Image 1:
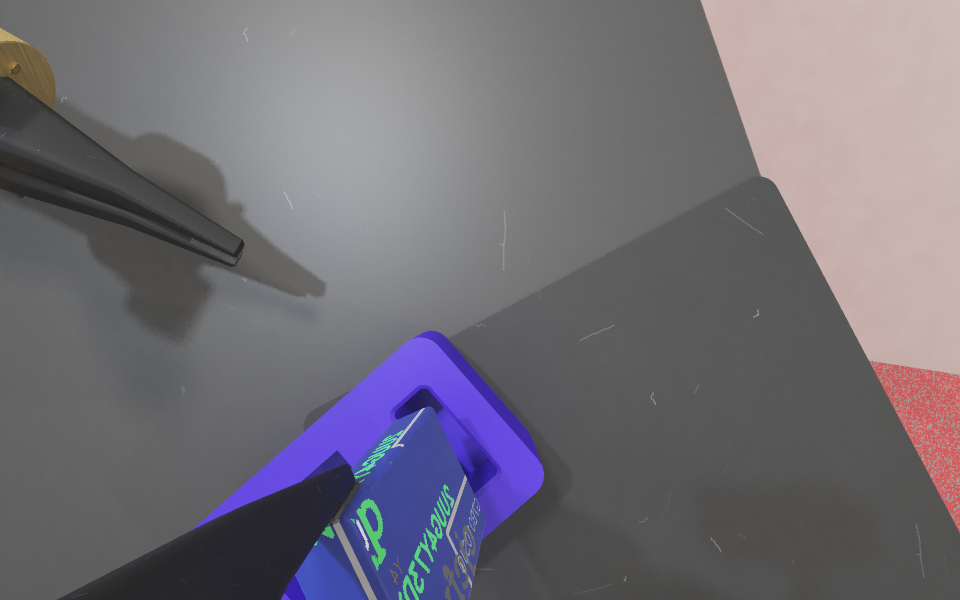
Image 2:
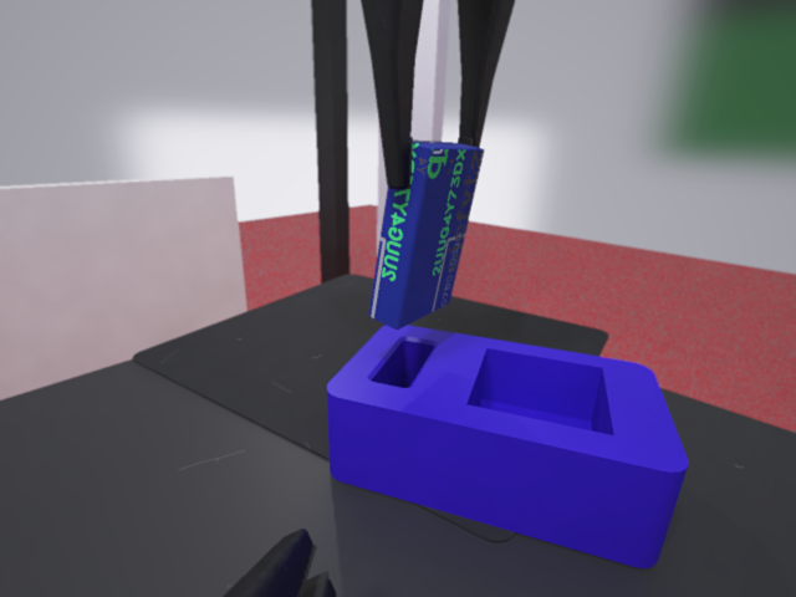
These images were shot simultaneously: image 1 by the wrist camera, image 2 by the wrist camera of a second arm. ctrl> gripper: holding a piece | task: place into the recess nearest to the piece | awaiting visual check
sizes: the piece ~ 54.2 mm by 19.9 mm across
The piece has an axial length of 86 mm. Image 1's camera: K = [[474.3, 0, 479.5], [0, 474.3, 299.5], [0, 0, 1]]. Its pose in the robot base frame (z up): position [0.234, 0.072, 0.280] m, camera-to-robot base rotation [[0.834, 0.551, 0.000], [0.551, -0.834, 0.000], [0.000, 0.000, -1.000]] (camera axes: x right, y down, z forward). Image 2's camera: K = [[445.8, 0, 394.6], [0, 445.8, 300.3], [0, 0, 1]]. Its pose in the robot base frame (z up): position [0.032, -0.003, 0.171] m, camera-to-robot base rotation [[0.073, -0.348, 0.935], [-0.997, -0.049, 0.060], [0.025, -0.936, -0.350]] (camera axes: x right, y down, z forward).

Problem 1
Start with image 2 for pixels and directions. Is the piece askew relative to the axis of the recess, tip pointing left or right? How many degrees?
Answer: 8° left
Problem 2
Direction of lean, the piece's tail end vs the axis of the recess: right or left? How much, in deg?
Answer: 8° right
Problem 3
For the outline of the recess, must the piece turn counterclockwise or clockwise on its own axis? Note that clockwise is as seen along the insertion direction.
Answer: Counterclockwise
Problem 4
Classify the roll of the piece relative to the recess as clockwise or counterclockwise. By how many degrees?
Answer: 16° clockwise
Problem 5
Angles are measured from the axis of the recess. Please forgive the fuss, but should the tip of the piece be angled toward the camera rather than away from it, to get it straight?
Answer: Yes
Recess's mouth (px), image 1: (445, 444)
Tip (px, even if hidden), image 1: (438, 471)
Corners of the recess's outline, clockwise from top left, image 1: (391, 415), (424, 386), (500, 472), (467, 501)
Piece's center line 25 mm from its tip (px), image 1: (424, 502)
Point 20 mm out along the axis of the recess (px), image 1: (442, 457)
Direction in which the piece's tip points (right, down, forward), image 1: [0.12, -0.08, 0.99]
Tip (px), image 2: (411, 309)
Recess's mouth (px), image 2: (405, 359)
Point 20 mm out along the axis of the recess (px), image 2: (406, 327)
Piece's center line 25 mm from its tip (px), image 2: (419, 266)
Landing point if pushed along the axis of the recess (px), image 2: (409, 358)
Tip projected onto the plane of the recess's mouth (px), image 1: (444, 448)
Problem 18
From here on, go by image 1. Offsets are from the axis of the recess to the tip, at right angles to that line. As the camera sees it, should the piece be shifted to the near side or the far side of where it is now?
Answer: the near side
